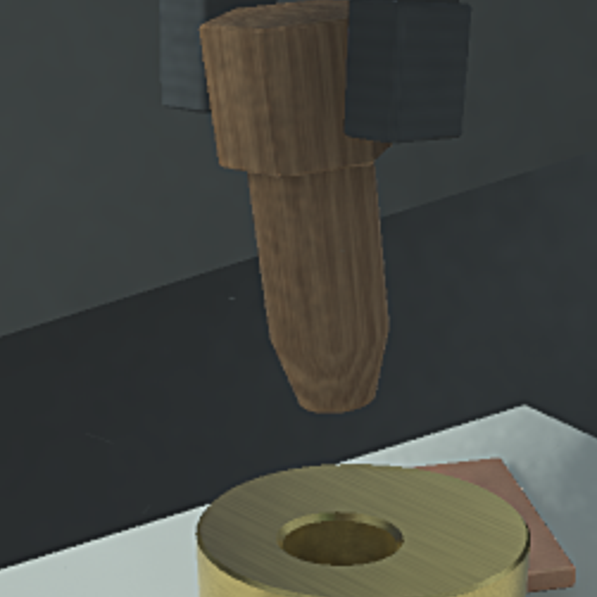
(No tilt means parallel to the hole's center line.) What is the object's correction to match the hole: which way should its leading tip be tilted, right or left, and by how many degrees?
Left, 7 degrees
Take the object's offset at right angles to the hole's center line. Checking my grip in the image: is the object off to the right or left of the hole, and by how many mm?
Left, 0.7 mm
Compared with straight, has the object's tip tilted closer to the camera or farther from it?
Farther from the camera.
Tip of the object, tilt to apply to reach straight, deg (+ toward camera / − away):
4°
